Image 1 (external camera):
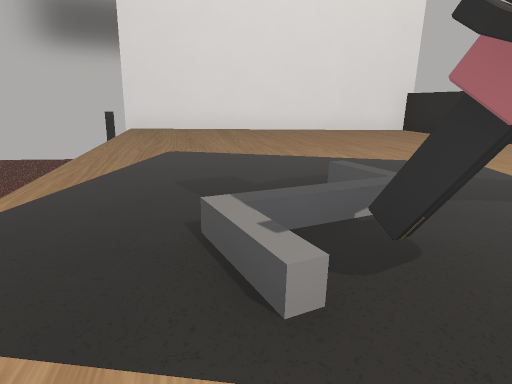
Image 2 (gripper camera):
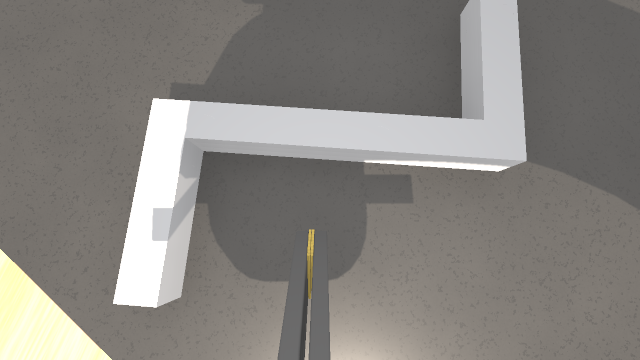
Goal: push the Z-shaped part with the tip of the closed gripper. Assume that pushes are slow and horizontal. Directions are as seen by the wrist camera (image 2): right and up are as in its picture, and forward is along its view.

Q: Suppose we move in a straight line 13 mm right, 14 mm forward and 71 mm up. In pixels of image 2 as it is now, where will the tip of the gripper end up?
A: (342, 81)

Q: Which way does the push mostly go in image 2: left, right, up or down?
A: up

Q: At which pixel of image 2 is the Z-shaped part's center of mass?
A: (333, 136)

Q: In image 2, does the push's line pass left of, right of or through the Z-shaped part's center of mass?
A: Through it

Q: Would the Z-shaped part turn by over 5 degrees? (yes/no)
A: no
